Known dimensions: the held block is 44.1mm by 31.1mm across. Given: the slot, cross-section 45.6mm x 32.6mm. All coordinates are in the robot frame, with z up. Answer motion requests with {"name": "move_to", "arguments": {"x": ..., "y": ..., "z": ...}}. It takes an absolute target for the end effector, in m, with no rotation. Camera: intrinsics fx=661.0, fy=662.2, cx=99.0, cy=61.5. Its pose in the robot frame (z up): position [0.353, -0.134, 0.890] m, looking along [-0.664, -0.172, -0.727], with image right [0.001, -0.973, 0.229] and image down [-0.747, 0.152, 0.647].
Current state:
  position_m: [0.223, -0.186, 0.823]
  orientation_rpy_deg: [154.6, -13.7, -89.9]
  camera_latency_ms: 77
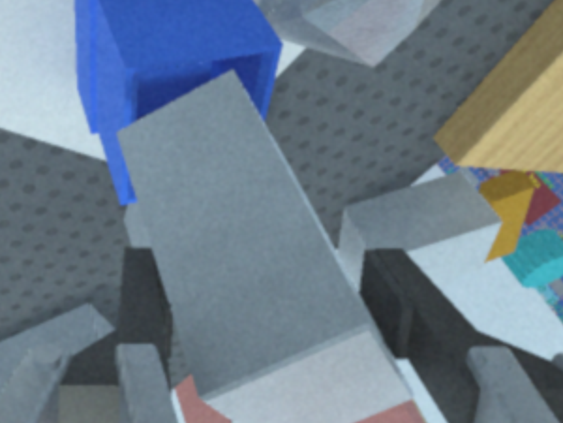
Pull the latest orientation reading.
[154.6, -13.7, -89.9]
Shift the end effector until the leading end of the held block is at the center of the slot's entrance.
{"name": "move_to", "arguments": {"x": 0.220, "y": -0.186, "z": 0.815}}
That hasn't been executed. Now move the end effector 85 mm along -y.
{"name": "move_to", "arguments": {"x": 0.223, "y": -0.271, "z": 0.823}}
